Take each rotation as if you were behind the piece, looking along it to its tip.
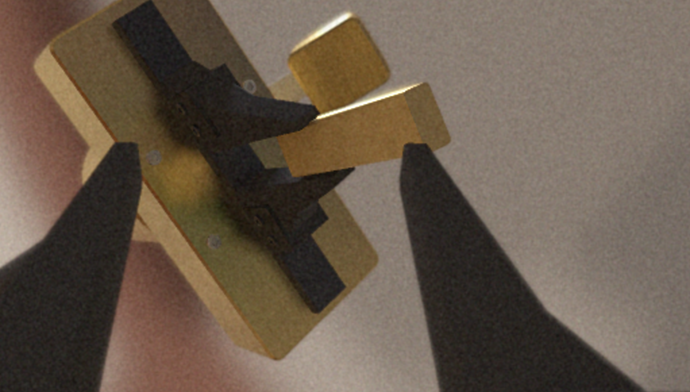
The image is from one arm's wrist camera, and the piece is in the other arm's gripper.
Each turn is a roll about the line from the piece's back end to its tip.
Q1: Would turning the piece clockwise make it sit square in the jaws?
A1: yes
